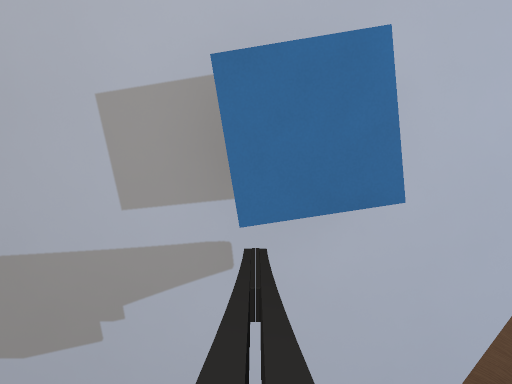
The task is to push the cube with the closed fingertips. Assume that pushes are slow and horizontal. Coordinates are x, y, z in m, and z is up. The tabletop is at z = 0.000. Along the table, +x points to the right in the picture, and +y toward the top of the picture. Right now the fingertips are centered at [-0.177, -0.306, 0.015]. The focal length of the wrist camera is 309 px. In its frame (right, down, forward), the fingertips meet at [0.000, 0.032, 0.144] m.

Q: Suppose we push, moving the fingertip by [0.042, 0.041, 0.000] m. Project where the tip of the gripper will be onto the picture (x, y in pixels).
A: [350, 173]

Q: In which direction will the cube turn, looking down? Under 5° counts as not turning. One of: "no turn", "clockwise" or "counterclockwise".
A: counterclockwise

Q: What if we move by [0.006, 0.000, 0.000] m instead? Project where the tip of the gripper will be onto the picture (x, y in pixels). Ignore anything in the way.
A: [268, 261]

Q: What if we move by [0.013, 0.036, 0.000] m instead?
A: [284, 184]

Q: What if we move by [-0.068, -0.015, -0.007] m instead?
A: [117, 284]

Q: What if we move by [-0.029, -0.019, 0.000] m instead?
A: [194, 299]

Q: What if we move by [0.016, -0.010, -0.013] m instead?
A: [287, 269]
